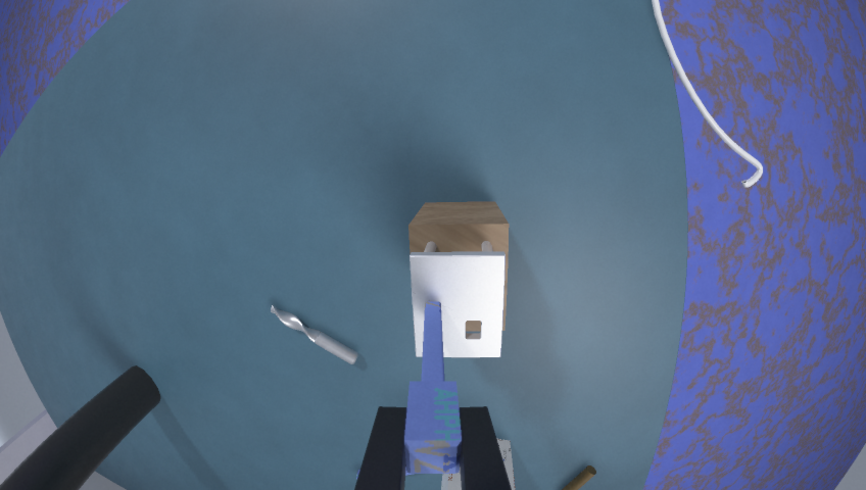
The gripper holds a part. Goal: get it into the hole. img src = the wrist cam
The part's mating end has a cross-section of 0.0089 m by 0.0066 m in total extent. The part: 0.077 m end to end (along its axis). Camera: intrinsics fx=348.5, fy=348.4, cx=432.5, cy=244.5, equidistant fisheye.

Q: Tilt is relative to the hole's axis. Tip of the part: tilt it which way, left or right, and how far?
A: 5° to the right

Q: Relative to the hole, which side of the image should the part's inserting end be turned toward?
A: Right

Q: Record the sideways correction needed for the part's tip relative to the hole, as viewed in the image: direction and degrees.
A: Right, 5°

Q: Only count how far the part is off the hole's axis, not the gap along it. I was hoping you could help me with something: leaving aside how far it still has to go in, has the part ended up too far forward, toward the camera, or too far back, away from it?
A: forward

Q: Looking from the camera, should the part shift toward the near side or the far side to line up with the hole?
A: Far side

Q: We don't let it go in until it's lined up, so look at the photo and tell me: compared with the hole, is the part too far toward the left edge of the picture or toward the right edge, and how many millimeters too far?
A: Toward the left edge, 17.5 mm

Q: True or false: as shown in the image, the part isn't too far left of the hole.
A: False
